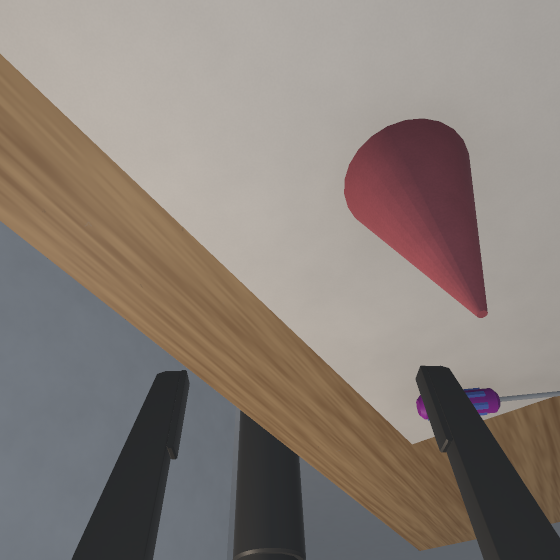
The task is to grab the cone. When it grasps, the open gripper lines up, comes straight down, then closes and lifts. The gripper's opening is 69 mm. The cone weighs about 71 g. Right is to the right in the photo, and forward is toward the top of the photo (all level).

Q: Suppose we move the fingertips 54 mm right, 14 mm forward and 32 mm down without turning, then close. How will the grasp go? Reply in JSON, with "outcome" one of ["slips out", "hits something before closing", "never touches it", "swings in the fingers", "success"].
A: {"outcome": "success"}
